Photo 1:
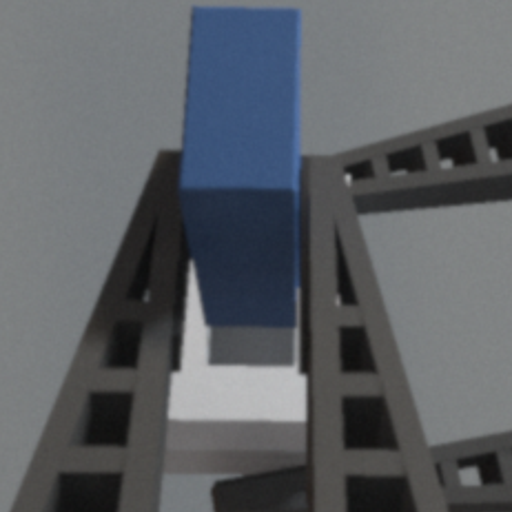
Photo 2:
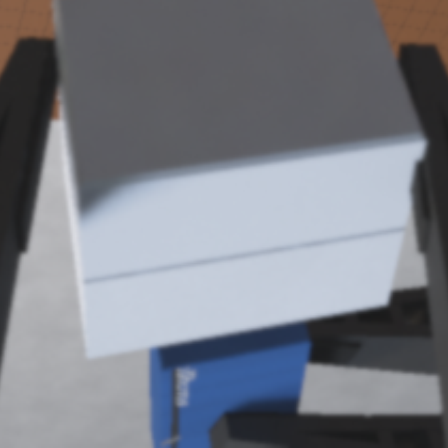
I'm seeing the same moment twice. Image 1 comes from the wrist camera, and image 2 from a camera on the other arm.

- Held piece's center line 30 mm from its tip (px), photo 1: [245, 134]
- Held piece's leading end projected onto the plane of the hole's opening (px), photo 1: [252, 303]
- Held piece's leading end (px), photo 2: [229, 319]
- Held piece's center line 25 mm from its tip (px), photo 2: [222, 407]
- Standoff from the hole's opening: 19 mm
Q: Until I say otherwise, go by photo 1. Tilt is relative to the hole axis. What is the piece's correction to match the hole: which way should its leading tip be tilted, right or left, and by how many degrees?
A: Left, 2 degrees
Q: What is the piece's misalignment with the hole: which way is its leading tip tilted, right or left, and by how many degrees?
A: Right, 2 degrees
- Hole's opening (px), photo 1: [253, 290]
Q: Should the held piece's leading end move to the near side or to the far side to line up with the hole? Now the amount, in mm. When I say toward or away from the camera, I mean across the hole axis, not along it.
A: Far side, 2 mm
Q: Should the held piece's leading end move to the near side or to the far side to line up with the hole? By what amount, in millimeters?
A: Far side, 2 mm
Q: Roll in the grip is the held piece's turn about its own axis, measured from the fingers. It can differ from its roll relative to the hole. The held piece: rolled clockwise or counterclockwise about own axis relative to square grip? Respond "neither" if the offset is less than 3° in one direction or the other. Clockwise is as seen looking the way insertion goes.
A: neither
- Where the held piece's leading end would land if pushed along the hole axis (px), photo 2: [236, 233]
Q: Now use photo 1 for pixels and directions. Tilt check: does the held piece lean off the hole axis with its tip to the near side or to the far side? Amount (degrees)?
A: Far side, 1°
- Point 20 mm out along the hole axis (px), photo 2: [214, 327]
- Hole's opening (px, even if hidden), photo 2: [221, 235]
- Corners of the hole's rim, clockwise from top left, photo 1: [213, 217], [298, 219], [295, 367], [204, 365]
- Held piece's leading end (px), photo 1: [254, 249]
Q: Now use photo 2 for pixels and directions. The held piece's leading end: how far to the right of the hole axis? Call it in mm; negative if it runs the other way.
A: 2
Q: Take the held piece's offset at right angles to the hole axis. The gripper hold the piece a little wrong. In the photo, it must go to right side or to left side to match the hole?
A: Left side
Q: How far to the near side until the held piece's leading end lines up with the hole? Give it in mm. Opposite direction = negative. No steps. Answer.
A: 0
